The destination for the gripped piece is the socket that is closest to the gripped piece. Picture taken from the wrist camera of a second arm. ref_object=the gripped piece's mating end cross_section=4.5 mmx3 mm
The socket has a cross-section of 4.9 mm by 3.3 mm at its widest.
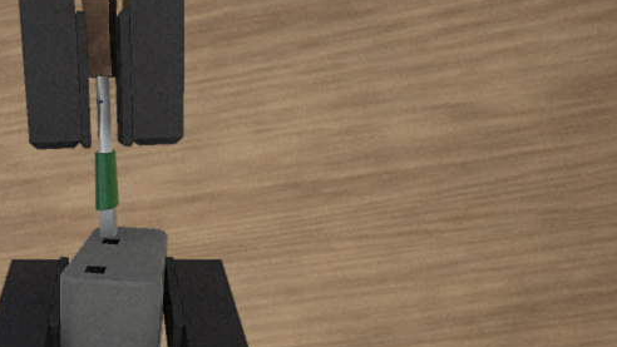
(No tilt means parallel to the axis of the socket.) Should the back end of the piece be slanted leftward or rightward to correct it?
It should be slanted rightward.
